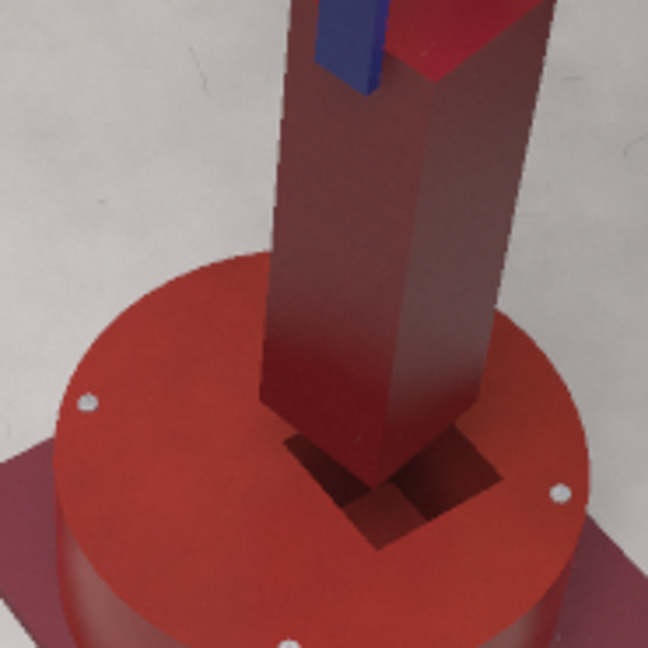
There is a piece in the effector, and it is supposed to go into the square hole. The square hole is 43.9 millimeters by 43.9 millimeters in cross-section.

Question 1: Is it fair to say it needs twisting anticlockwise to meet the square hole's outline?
No
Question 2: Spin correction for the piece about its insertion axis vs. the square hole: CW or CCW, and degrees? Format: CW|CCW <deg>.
CW 11
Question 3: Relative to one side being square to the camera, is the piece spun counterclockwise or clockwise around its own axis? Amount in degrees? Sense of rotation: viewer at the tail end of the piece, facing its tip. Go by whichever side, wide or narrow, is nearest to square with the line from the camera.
36° clockwise
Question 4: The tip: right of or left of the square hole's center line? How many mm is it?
9.0 mm left
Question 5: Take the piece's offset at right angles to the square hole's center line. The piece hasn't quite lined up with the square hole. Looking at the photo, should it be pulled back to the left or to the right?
It should be pulled back to the right.
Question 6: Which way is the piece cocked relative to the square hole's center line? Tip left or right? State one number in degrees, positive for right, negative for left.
0
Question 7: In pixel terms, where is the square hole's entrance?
(392, 460)
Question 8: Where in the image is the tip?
(368, 401)
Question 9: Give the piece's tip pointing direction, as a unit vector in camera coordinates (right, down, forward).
[-0.01, 0.59, 0.81]
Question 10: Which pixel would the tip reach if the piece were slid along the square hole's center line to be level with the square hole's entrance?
(360, 458)
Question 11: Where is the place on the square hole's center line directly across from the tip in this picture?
(401, 403)
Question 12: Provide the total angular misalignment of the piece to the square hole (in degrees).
0
